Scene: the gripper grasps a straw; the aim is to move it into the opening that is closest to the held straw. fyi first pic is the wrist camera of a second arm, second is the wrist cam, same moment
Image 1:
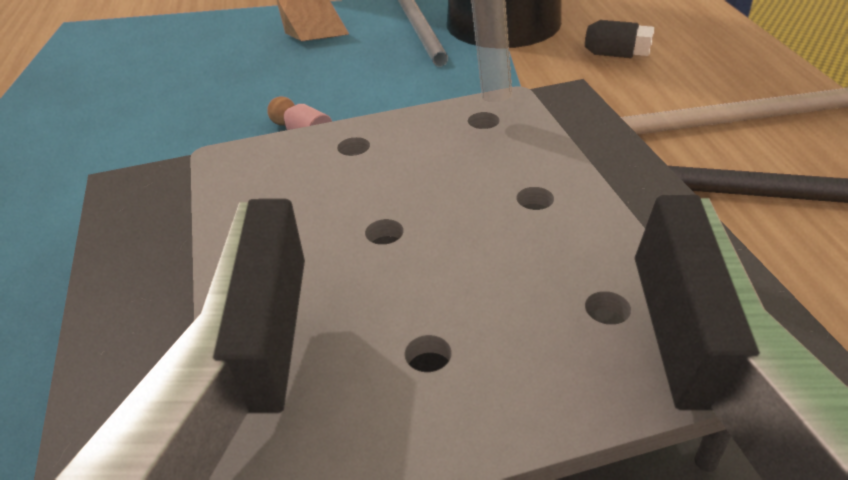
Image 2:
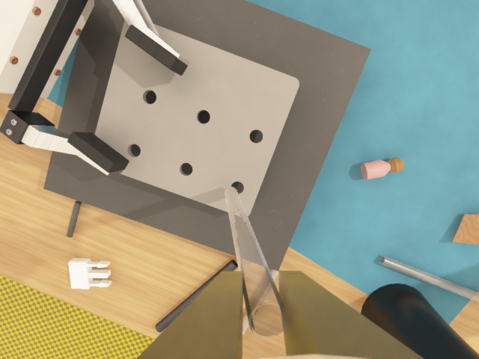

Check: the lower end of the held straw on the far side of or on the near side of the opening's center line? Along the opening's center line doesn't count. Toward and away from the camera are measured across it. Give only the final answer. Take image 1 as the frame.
Near side
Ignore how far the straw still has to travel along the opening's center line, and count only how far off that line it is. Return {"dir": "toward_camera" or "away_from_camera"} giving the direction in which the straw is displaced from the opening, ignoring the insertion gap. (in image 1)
{"dir": "toward_camera"}
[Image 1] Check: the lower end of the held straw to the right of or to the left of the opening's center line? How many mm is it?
Right, 3.9 mm
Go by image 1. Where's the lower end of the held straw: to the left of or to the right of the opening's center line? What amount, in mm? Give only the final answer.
Right, 3.9 mm
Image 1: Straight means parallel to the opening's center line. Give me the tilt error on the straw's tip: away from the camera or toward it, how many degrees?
Toward the camera, 4°
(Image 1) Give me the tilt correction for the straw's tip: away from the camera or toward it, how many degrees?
Away from the camera, 4°
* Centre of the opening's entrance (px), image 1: (483, 120)
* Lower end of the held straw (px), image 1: (496, 95)
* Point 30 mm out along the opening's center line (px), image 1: (484, 28)
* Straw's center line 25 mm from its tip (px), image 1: (489, 12)
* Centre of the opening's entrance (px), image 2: (237, 187)
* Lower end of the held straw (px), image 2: (230, 192)
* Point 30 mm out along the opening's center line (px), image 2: (235, 197)
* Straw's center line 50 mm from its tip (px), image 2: (235, 209)
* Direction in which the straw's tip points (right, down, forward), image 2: [-0.10, -0.16, 0.98]
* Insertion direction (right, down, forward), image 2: [0.03, -0.19, 0.98]
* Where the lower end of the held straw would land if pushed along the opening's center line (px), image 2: (231, 189)
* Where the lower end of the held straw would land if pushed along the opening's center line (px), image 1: (496, 124)
